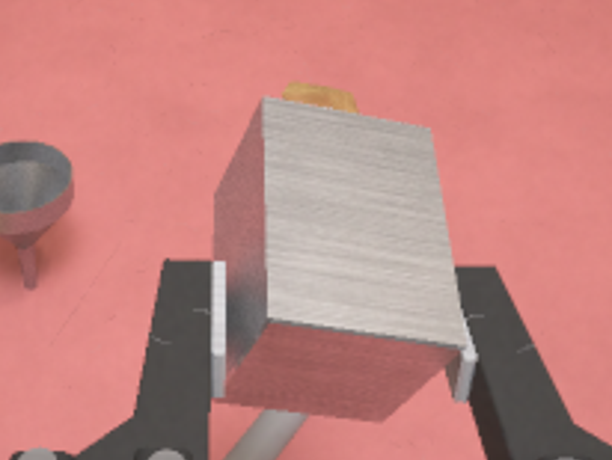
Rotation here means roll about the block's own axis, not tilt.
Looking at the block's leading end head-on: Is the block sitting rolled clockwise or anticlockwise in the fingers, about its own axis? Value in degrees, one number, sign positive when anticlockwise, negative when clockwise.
+15
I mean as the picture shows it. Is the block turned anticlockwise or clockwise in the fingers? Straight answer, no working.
clockwise
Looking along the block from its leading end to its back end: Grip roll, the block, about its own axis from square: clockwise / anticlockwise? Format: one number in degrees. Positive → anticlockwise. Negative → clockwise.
+15
